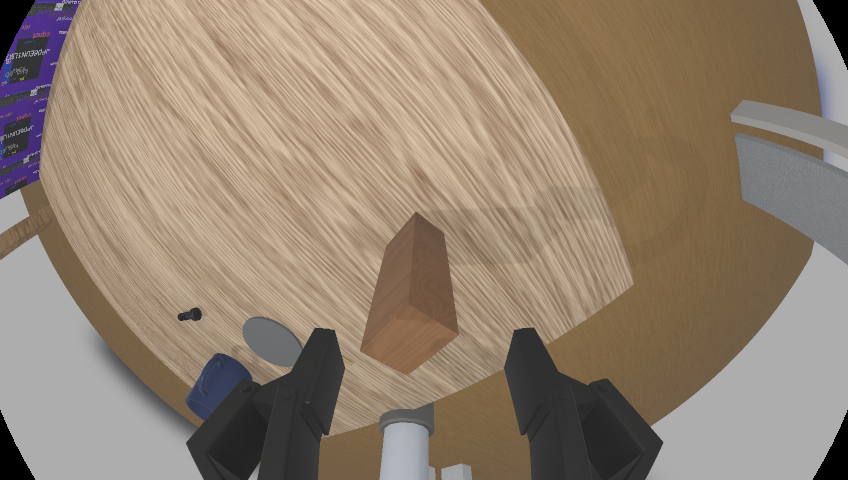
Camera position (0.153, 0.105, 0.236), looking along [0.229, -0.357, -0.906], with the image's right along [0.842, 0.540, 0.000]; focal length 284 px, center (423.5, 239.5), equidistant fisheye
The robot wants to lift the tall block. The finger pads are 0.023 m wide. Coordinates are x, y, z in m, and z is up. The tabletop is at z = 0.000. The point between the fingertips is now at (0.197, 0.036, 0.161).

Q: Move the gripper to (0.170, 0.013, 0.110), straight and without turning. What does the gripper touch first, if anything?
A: The tall block
